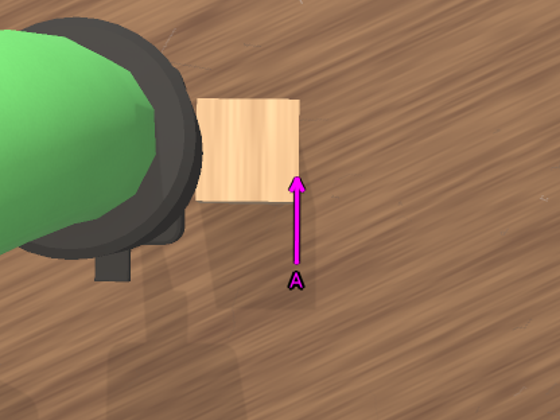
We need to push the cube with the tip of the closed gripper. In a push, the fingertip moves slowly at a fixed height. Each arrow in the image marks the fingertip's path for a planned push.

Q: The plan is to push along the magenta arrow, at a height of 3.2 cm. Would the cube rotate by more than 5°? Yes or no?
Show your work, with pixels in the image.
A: The push goes from (296, 262) to (297, 179).
In the image, it goes mostly up.
The center of mass is at (247, 153).
The push's line passes right of the center of mass.
Pushing up, right of the center of mass, turns it counterclockwise.
Answer: Yes
